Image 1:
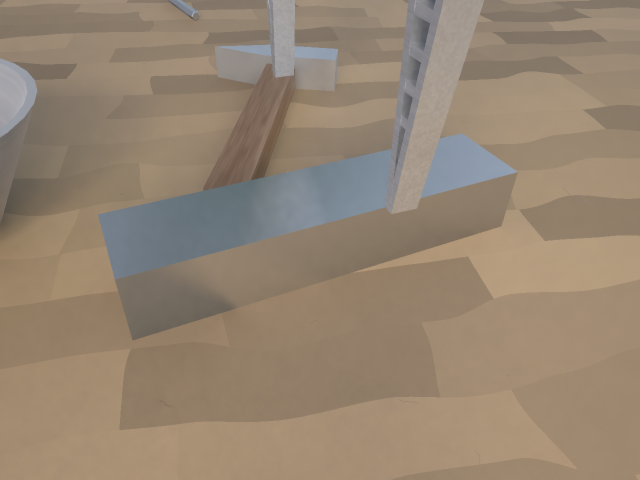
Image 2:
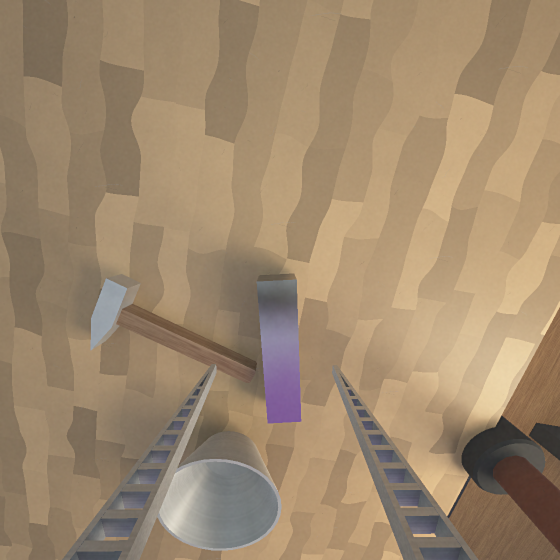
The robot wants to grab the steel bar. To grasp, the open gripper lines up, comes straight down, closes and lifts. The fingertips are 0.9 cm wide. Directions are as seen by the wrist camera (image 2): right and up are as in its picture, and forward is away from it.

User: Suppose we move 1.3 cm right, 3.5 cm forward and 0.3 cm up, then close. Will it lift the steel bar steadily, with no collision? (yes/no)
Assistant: yes

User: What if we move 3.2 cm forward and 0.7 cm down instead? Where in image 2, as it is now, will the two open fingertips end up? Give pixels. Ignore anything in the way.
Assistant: (225, 361) and (324, 362)

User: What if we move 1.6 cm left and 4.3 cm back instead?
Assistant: (173, 394) and (324, 394)

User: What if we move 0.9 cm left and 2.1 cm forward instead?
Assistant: (213, 359) and (317, 360)

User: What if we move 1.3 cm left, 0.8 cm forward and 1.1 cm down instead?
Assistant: (204, 376) and (316, 377)
